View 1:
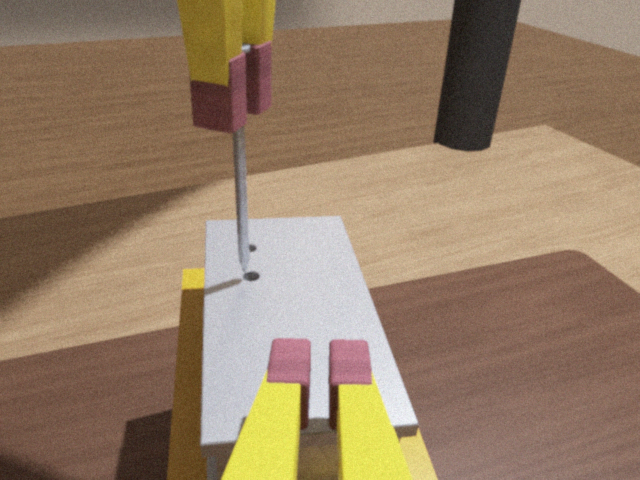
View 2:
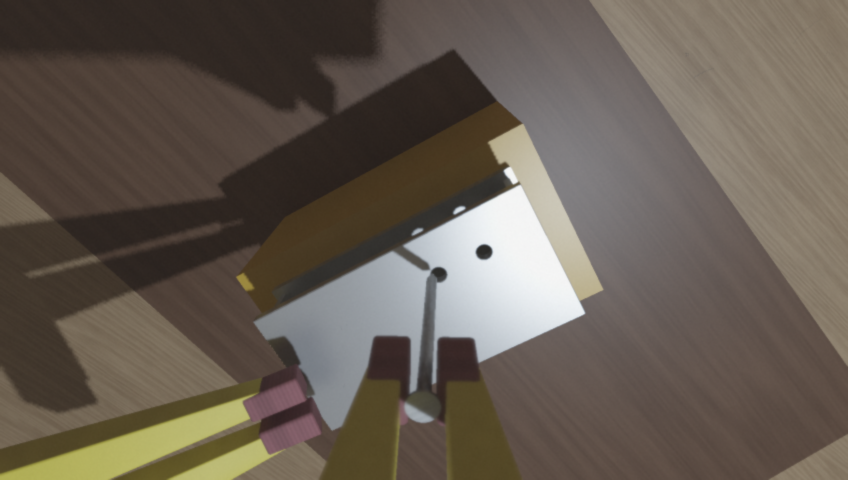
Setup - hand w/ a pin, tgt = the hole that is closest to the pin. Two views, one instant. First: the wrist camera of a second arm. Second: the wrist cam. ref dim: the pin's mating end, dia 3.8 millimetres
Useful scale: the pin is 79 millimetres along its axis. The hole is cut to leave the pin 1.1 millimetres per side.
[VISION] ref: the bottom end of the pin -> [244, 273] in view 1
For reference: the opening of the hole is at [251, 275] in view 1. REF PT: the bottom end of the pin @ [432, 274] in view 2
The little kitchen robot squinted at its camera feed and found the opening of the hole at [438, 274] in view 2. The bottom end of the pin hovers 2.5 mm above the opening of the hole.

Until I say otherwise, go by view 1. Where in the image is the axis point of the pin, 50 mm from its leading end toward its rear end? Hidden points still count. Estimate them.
[238, 142]

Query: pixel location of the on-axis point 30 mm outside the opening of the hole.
[249, 202]

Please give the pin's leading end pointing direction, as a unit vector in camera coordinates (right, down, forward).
[-0.04, 0.83, 0.55]

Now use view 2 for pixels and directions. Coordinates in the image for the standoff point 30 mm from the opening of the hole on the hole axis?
[440, 311]

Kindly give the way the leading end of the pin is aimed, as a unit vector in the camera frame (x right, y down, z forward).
[0.04, -0.33, 0.94]

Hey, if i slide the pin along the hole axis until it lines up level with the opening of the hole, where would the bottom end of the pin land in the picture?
[432, 271]

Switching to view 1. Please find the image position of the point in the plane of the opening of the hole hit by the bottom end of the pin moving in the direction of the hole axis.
[244, 278]

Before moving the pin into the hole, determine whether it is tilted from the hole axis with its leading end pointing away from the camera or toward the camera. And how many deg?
Away, 2 deg

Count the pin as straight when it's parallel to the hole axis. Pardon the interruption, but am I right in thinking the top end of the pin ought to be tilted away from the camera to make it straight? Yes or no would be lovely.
Yes

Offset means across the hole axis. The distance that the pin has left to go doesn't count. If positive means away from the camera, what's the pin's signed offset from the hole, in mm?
-2 mm

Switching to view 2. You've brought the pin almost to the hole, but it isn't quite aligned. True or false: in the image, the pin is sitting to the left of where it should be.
True

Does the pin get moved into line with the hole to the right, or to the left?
right
